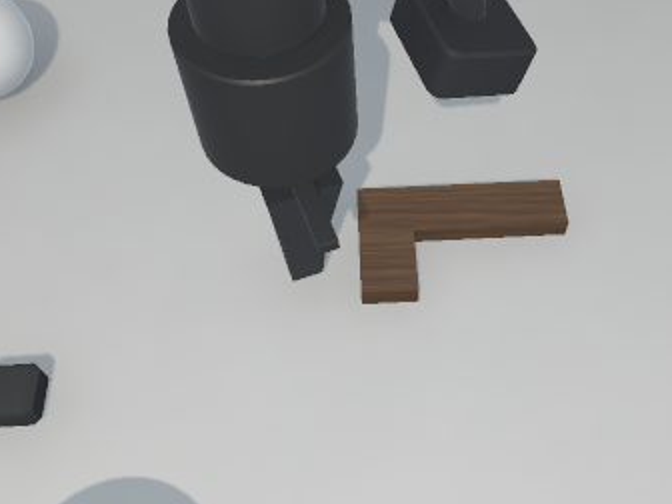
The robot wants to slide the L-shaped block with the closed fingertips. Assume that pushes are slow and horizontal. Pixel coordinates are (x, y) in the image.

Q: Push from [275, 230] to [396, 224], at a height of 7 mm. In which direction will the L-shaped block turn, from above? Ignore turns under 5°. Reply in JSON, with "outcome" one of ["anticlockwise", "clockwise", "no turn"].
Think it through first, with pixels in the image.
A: In the image, it goes mostly right.
The center of mass is at [443, 224].
The push's line passes through the center of mass.
Pushing right, through the center of mass, slides it with almost no turn.
Answer: {"outcome": "no turn"}
